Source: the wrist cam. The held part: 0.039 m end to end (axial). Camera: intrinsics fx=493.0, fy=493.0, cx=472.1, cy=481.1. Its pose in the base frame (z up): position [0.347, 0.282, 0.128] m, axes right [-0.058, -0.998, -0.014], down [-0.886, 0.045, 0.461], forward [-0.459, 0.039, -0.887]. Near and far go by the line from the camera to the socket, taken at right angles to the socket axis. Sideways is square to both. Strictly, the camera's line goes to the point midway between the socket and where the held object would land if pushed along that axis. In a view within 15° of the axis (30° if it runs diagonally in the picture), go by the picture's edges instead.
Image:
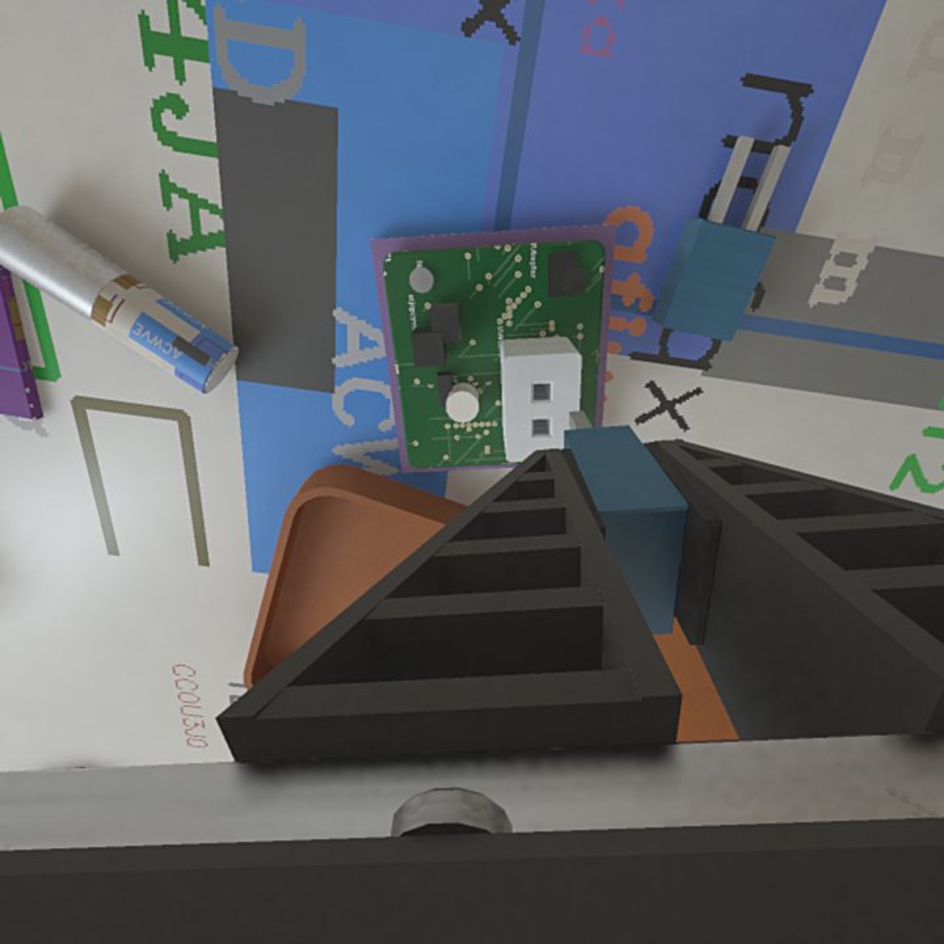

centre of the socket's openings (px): (542, 410)
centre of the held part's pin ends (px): (575, 439)
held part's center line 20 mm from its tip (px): (600, 494)
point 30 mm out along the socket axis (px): (562, 471)
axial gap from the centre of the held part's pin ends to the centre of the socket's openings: 22.1 mm
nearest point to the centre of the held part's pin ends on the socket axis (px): (555, 451)
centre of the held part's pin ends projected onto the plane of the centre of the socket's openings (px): (558, 399)
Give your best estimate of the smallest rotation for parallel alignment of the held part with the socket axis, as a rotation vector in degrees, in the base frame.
[0, 0, 0]
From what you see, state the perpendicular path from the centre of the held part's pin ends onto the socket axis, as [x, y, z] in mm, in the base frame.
[-2.2, 3.4, 0.0]
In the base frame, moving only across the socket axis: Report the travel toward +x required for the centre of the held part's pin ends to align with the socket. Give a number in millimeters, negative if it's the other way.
-2.2
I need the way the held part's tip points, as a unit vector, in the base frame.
[0.00, 0.00, -1.00]
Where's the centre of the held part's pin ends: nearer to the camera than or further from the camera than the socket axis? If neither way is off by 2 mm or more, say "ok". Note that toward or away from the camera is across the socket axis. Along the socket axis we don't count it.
ok
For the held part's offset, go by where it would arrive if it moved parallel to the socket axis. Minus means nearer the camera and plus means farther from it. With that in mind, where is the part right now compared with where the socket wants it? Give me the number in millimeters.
-0.9 mm
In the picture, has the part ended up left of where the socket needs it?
No
